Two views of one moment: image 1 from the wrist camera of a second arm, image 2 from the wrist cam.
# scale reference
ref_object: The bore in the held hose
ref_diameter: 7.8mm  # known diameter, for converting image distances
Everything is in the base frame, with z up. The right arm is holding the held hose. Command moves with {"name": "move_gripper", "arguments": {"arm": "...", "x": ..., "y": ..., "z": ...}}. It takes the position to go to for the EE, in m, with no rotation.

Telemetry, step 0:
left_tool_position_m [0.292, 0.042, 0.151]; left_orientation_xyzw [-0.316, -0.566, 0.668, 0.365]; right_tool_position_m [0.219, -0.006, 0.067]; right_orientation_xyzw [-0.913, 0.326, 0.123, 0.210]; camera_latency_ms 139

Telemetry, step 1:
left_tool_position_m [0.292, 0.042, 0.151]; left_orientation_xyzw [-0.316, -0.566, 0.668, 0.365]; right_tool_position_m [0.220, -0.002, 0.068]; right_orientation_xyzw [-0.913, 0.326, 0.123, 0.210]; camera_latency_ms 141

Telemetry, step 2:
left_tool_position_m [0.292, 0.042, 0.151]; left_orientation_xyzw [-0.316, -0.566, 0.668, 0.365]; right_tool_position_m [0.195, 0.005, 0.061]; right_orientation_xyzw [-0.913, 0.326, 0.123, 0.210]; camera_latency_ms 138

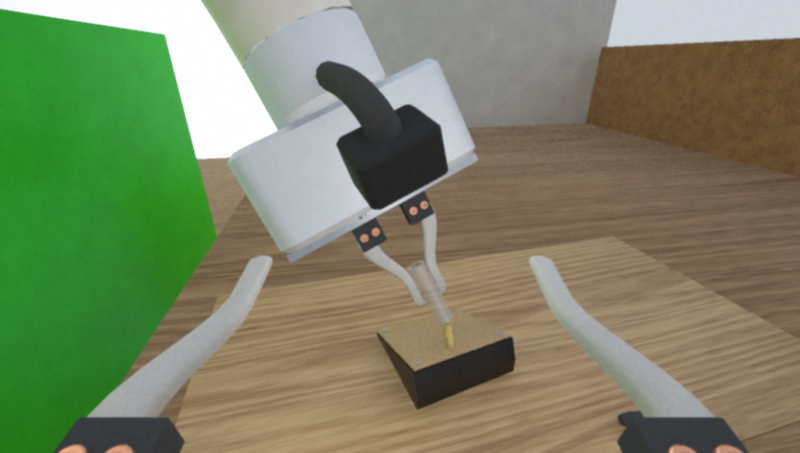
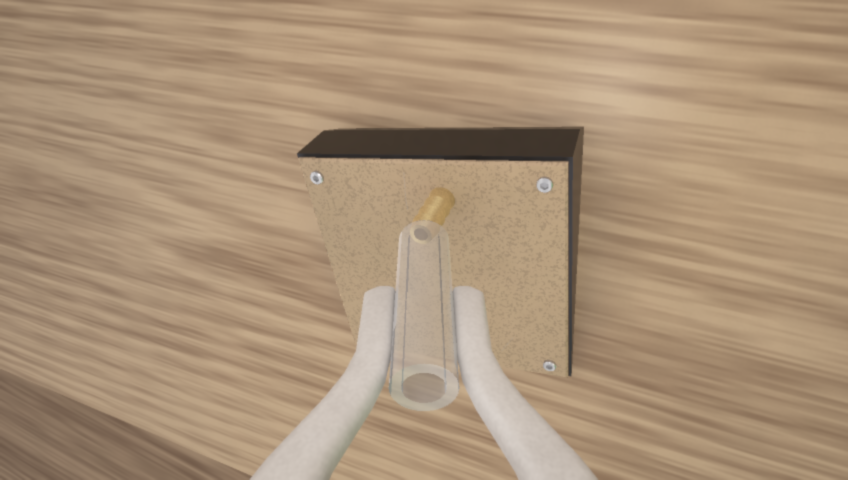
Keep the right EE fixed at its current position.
{"name": "move_gripper", "arguments": {"arm": "right", "x": 0.195, "y": 0.005, "z": 0.061}}
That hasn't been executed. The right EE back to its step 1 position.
{"name": "move_gripper", "arguments": {"arm": "right", "x": 0.220, "y": -0.002, "z": 0.068}}
